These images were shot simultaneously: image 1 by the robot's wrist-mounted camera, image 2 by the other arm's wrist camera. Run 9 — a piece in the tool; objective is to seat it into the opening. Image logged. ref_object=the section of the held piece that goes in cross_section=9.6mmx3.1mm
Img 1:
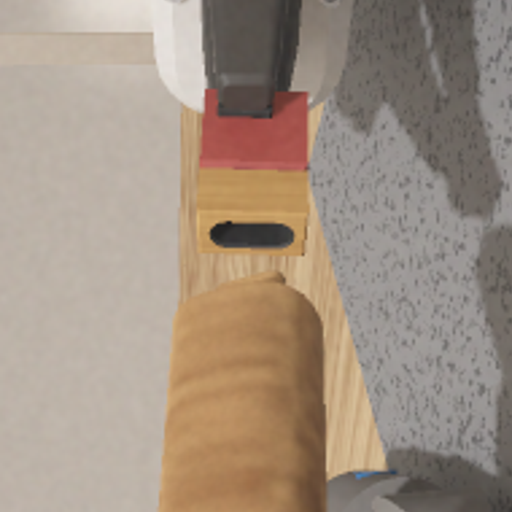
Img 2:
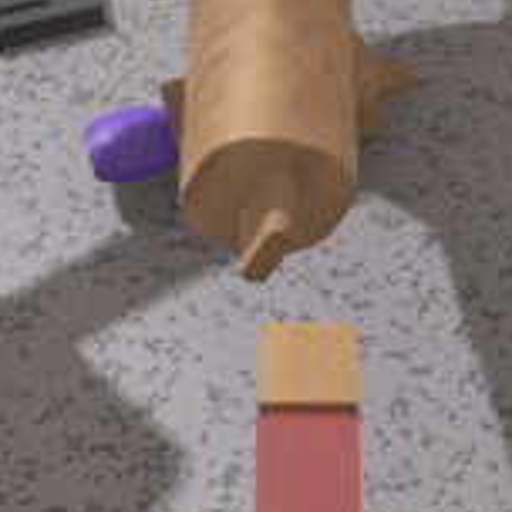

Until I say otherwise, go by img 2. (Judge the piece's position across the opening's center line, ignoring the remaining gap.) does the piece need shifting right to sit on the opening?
yes

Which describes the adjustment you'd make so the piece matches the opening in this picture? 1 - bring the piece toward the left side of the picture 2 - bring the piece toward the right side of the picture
2

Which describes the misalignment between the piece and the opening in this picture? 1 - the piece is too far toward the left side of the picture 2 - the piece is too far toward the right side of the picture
1
